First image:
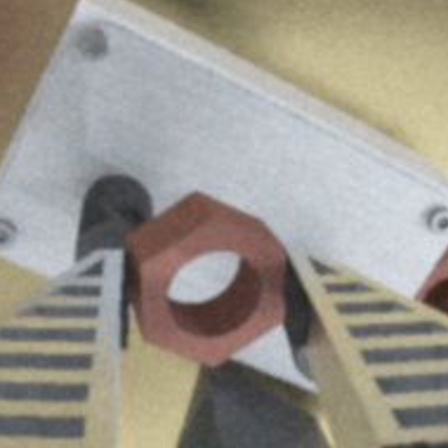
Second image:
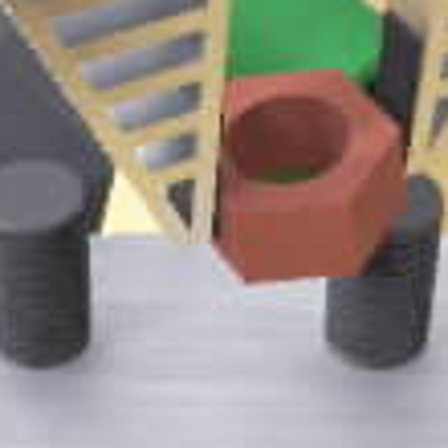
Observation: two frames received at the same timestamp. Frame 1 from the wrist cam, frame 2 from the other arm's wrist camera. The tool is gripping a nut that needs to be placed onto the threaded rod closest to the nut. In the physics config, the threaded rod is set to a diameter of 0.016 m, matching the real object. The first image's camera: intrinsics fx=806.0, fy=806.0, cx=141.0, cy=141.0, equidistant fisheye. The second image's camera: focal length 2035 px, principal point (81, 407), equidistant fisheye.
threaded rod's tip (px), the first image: (113, 260)
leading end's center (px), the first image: (196, 262)
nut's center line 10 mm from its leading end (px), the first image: (209, 286)
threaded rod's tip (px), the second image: (389, 193)
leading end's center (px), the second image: (298, 210)
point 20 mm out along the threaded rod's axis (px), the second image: (400, 78)
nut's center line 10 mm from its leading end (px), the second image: (290, 158)
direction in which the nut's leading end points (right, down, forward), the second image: [0.19, 0.62, 0.76]
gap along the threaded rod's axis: 3.7 mm
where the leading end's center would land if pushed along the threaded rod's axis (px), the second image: (297, 231)
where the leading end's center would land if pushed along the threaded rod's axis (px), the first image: (194, 254)
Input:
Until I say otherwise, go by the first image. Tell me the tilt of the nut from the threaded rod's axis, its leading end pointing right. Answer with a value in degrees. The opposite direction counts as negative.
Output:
-10
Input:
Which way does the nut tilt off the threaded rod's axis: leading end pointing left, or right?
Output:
left
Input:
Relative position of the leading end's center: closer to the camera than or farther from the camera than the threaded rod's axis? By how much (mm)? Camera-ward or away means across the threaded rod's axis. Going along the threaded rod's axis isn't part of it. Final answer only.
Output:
closer, 0.6 mm
